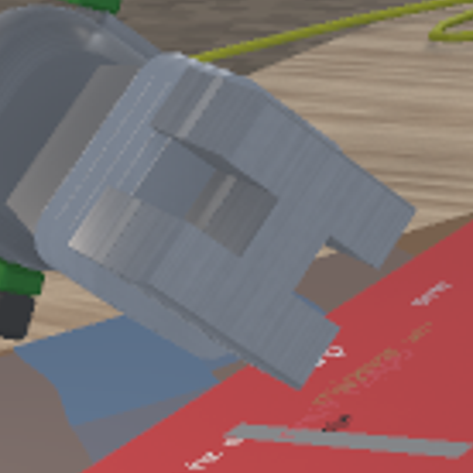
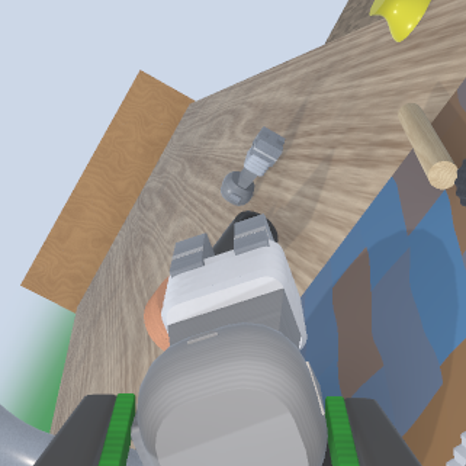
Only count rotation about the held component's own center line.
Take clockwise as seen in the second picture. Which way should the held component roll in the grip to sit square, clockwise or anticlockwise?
Clockwise
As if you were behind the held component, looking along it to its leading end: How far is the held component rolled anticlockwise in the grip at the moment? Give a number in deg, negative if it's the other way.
20
